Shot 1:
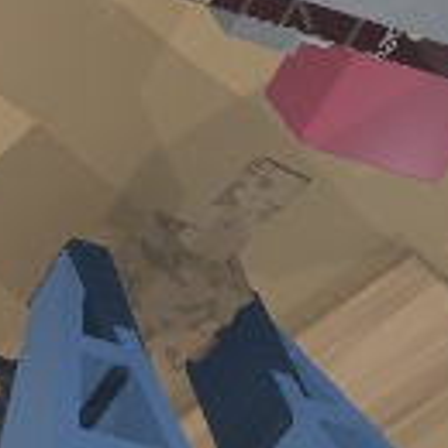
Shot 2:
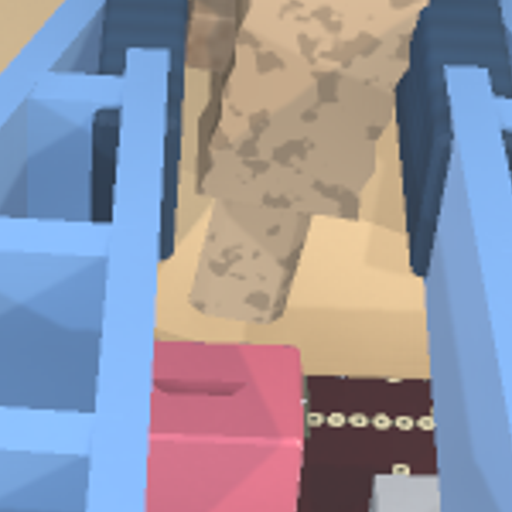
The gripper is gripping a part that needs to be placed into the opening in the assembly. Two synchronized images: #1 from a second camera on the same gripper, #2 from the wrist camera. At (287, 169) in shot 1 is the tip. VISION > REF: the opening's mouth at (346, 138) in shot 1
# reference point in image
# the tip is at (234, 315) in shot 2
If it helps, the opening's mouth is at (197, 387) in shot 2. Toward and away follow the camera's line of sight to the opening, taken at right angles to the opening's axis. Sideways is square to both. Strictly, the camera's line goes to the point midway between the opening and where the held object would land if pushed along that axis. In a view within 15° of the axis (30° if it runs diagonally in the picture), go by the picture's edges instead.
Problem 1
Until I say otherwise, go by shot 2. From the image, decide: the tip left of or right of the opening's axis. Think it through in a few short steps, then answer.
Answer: Tip at (234, 315), opening at (197, 387)
Gap along the axis ≈ 6.8 mm
Pushed straight in, it lands at (231, 370)
Its miss has a component of 32.4 px right
Scale that way ≈ 12.36 px/mm
Offset = 32.4 / 12.36 = 2.6 mm
Answer: Right

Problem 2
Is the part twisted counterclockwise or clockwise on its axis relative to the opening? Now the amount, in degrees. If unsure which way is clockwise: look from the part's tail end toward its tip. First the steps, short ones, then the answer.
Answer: Across its tip, its midline runs from (189, 307) to (280, 322)
Matched to the opening, that would run from (189, 308) to (280, 322)
So it's rolled about 1° clockwise
Answer: 1° clockwise

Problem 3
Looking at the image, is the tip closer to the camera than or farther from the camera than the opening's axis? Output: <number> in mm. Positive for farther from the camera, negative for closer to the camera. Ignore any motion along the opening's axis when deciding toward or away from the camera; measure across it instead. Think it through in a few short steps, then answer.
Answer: Shot 2: tip at (234, 315), opening at (197, 387)
Shot 1: tip at (287, 169), opening at (346, 138)
Let g be the gap along the axis, d the offset away from shot 2's camera, and s the offset to the right in shot 2
s ≈ 2.6 mm
In shot 2 it looks 5.8 mm out along the axis: 0.64 g + 0.77 d - 0.01 s = 5.8
In shot 1 it looks 6.4 mm out along the axis: 0.94 g - 0.27 d + 0.22 s = 6.4
Solving: g = 6.8 mm, d = 1.9 mm
Answer: 1.9

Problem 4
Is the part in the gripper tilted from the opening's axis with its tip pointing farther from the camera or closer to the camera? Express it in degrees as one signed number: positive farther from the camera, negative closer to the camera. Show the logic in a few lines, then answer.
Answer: Tip at (234, 315)
20 mm back along its center line: (291, 114)
If it were straight, that would be at (247, 128)
The difference has a component of 20.0 px farther from the camera
At about 9.24 px/mm, that's 20.0 / 9.24 = 2.2 mm
Its tail end leans asin(2.2 / 20) = 6° that way, so its tip points closer to the camera
Answer: -6

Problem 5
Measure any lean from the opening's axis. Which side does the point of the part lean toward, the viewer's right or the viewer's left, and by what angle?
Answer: The viewer's left, 9°

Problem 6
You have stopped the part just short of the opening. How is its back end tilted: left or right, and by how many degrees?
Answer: Right, 9°
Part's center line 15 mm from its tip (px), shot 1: (202, 253)
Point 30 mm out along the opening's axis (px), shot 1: (218, 336)
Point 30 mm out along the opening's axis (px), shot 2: (210, 111)
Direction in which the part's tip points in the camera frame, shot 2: [-0.14, 0.79, 0.60]
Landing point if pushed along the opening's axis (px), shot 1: (317, 122)
